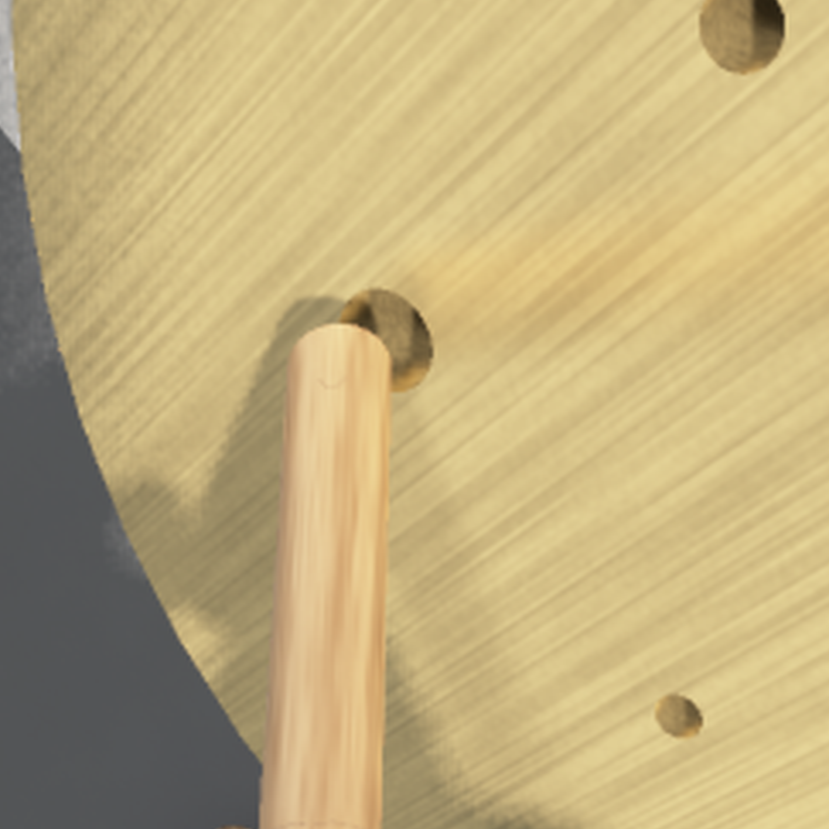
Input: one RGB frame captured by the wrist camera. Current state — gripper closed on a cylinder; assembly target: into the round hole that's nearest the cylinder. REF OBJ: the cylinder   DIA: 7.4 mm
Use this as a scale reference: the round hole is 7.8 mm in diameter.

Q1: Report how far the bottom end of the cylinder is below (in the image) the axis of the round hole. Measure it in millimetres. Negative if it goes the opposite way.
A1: -1.0
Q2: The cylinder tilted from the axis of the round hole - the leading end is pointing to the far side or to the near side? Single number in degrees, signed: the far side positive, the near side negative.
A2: 14
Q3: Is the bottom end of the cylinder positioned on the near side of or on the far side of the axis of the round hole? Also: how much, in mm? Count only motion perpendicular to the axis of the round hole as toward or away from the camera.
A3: 1.1 mm to the far side
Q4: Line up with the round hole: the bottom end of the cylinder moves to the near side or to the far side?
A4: near side
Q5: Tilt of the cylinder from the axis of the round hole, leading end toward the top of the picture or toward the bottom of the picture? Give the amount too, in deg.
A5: 27 degrees up
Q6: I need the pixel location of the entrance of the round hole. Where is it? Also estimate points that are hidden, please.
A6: (385, 341)
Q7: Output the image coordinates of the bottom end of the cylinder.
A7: (339, 362)
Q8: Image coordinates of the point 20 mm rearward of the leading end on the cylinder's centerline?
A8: (331, 555)
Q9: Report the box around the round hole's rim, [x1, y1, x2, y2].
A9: [339, 288, 432, 392]
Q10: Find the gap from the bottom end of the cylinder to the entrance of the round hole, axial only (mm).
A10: 4.0
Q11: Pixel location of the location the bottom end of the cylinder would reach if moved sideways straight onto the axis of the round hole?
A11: (357, 366)
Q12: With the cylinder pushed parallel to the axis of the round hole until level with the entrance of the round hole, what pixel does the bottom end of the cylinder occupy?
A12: (367, 337)
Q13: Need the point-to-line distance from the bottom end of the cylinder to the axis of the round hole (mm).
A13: 1.5
